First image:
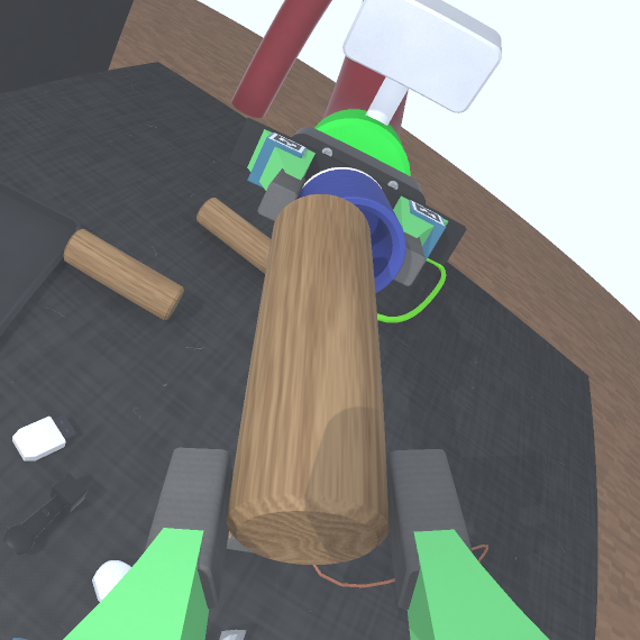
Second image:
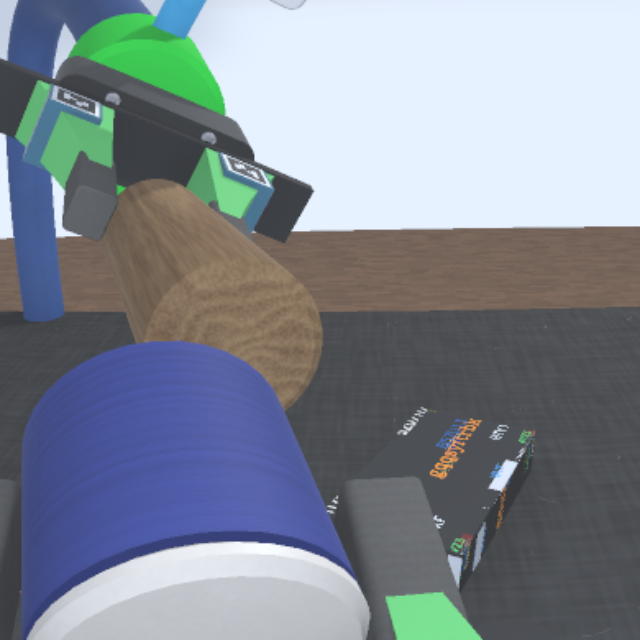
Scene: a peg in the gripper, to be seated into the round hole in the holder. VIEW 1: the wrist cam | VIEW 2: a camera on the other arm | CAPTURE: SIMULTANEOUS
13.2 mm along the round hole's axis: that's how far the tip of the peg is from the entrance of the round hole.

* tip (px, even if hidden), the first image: (321, 232)
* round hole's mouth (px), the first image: (350, 251)
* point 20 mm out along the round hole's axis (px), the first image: (357, 279)
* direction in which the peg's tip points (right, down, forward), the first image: [0.05, -0.66, 0.75]
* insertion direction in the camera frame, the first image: [-0.02, -0.50, 0.87]
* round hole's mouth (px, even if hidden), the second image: (155, 451)
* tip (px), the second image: (238, 352)
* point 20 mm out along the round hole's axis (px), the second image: (140, 371)
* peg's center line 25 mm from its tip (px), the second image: (205, 305)
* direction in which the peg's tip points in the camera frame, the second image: [0.17, 0.24, -0.96]
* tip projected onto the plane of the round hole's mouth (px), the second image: (259, 404)
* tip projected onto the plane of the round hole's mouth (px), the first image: (319, 216)

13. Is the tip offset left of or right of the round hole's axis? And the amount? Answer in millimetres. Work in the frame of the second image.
15.5 mm right

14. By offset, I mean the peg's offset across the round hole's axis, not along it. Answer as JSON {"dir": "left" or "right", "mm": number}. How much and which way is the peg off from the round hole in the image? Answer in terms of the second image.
{"dir": "right", "mm": 15.5}

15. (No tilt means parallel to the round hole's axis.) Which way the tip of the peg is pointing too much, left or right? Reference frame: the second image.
It points too much to the right.

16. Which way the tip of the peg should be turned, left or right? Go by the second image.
It should be turned to the left.

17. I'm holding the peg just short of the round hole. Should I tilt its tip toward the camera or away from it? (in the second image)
Away from the camera.

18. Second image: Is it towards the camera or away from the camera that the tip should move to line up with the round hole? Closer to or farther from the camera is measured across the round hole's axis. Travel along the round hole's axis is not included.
away
